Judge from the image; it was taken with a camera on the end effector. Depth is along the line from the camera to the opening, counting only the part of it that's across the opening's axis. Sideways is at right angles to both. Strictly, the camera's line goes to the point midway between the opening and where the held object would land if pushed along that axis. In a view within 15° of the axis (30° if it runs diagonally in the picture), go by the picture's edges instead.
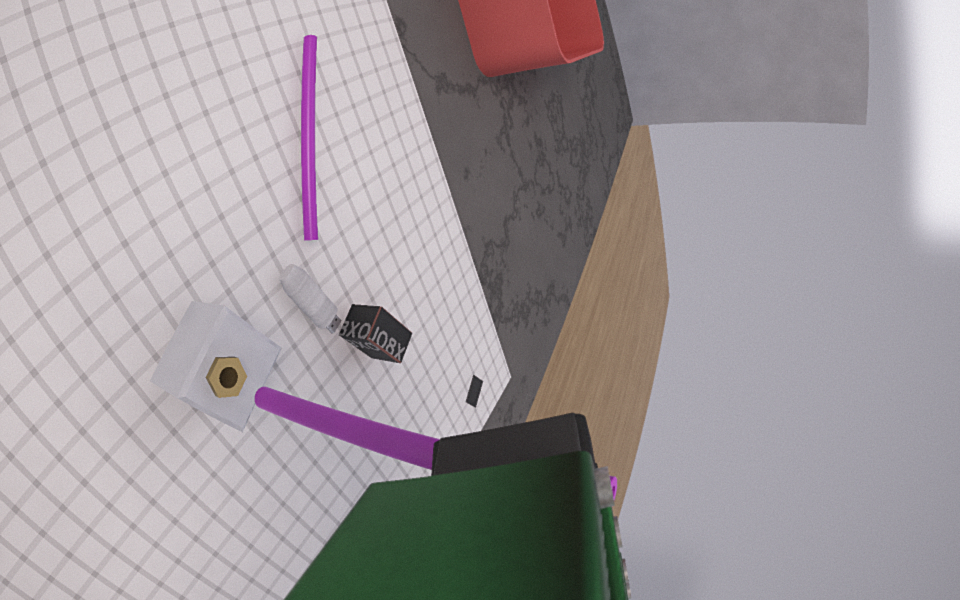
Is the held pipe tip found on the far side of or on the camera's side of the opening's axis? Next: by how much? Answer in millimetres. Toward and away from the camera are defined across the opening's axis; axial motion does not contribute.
camera's side, 1 mm
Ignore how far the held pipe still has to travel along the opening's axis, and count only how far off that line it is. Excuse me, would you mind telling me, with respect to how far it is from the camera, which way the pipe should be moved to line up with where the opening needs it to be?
Farther from the camera
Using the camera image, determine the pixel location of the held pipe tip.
(263, 397)
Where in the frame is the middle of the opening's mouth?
(228, 377)
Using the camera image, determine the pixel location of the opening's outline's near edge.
(219, 374)
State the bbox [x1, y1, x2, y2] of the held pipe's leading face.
[254, 386, 272, 408]
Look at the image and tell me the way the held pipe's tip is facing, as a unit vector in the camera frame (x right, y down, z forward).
[-0.86, -0.05, 0.51]
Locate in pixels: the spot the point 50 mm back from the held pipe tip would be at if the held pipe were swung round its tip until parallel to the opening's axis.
(394, 442)
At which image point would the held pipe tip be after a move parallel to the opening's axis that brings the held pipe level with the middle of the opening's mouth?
(224, 382)
